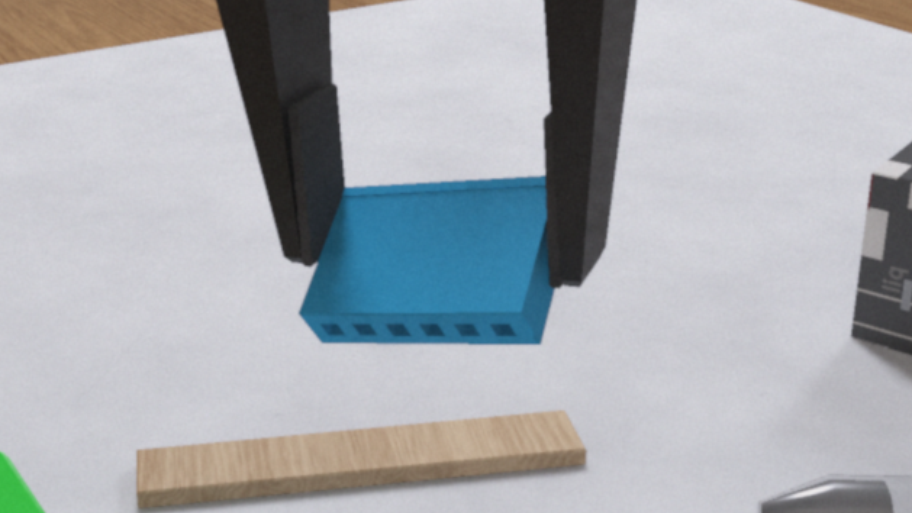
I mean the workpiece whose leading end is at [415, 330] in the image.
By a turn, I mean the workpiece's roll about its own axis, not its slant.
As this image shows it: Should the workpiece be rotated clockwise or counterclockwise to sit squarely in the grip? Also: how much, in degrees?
10° clockwise
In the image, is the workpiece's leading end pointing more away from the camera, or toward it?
Toward
